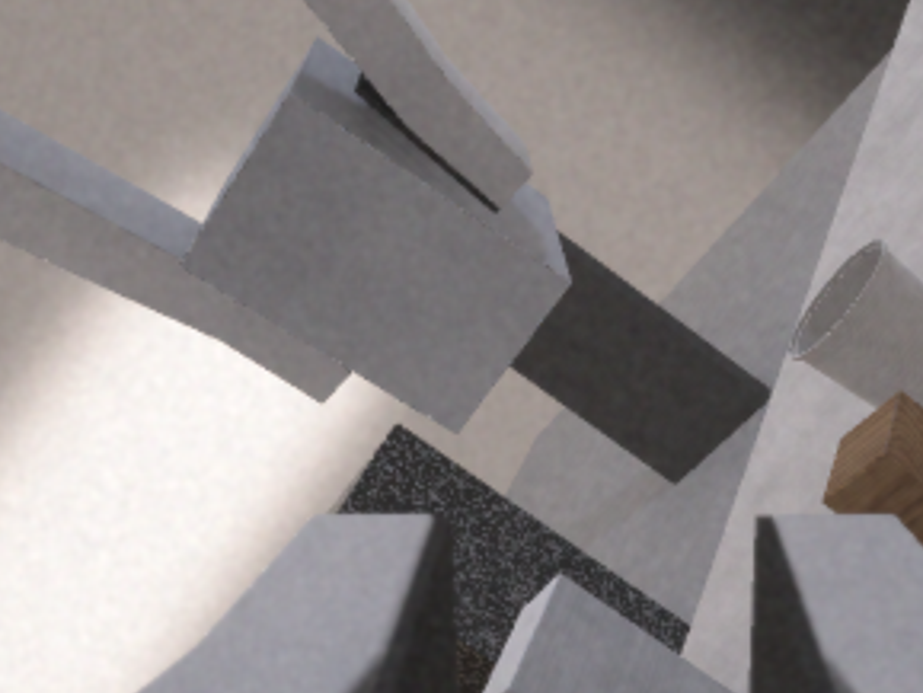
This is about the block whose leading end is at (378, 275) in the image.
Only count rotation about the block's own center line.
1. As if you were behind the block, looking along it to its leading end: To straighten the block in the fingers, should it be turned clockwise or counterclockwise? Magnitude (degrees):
7° counterclockwise
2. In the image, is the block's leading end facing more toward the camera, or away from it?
Toward
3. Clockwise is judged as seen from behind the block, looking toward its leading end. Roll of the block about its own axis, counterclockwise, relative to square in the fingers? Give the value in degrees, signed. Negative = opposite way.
-7
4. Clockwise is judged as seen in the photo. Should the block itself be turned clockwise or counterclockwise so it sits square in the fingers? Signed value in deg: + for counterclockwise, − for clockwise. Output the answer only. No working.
-7
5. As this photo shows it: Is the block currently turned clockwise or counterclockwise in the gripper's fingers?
Counterclockwise
